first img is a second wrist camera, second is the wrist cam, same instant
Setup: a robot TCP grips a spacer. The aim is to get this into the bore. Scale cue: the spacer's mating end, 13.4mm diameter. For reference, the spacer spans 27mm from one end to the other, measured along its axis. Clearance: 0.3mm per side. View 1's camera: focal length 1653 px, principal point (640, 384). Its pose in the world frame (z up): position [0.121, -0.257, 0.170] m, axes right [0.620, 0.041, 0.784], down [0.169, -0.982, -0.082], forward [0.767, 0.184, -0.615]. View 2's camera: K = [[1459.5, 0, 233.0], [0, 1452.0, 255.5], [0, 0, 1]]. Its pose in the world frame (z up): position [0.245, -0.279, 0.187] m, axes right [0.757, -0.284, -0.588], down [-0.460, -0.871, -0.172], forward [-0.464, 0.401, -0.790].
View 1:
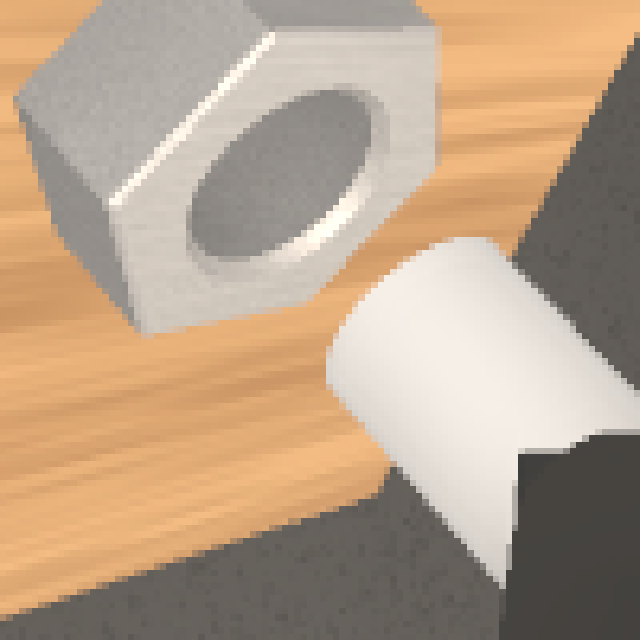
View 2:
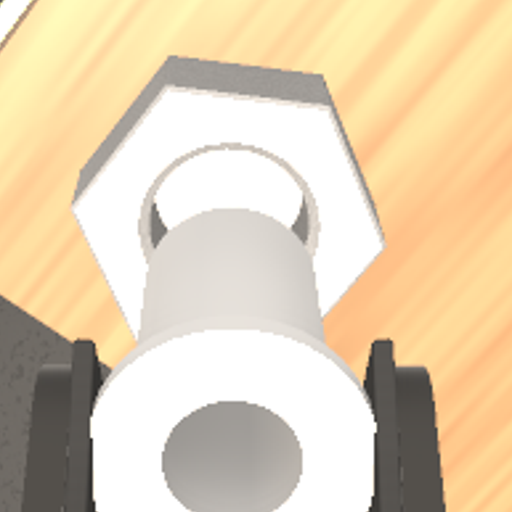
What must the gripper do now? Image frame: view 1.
It's lined up and straight, so guide it straight in.
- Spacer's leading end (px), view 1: (415, 319)
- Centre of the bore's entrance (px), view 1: (291, 186)
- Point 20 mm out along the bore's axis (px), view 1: (485, 398)
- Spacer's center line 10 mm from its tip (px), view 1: (517, 431)
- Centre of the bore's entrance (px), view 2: (229, 229)
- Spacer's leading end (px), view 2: (230, 286)
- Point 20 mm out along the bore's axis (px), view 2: (230, 326)
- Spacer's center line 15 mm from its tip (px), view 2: (231, 373)
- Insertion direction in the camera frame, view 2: [-0.01, -0.38, 0.93]
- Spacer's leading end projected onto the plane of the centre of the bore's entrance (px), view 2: (229, 228)
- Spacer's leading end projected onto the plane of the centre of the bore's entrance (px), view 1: (293, 185)
